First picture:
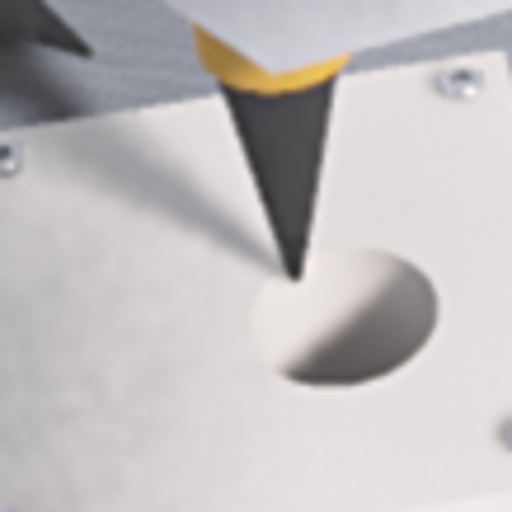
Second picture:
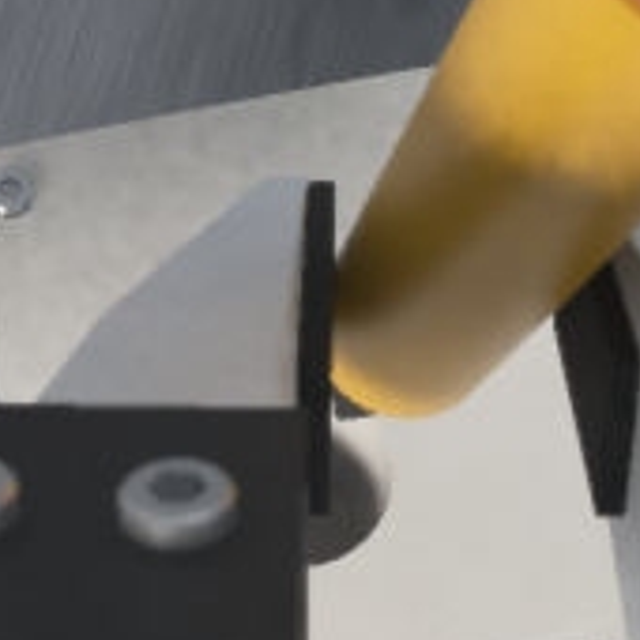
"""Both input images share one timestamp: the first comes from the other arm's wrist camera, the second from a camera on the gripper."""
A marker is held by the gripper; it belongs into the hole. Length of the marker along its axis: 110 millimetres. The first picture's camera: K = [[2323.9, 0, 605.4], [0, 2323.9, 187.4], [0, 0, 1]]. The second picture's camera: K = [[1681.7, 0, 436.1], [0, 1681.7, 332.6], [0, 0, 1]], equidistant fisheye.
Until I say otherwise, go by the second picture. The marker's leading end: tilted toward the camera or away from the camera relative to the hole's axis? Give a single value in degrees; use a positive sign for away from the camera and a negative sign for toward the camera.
3.5
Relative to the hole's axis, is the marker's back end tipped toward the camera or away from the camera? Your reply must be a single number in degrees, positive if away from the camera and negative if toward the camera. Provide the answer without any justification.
-3.5
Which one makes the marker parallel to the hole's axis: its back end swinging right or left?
left
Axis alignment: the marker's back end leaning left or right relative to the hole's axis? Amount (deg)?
4.0° right
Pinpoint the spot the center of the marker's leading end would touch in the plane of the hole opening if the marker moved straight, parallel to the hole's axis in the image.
(341, 414)
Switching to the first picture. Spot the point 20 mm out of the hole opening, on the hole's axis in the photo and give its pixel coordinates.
(315, 171)
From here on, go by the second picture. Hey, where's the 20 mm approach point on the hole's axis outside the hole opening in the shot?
(315, 406)
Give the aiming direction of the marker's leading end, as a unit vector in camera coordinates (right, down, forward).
[-0.22, 0.27, 0.94]
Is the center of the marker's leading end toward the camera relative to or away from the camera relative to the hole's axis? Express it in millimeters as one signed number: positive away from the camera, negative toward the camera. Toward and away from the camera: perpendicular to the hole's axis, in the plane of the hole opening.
7.0
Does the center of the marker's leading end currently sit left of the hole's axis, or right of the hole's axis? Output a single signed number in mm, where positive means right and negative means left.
2.5
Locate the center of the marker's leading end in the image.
(341, 413)
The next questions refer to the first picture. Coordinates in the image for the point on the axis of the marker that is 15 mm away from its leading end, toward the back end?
(286, 167)
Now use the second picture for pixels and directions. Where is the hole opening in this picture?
(293, 470)
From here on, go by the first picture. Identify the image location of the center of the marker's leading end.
(295, 278)
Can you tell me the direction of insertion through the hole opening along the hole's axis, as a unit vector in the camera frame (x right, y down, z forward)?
[0.06, 0.72, 0.69]
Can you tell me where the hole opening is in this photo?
(344, 316)
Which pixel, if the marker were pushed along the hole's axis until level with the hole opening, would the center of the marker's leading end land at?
(296, 281)
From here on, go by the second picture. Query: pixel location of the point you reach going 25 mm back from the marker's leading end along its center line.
(391, 346)
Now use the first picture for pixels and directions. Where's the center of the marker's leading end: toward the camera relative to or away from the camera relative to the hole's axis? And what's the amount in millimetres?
6.2 mm away
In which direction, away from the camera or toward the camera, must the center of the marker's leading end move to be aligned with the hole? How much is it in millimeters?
6.2 mm toward
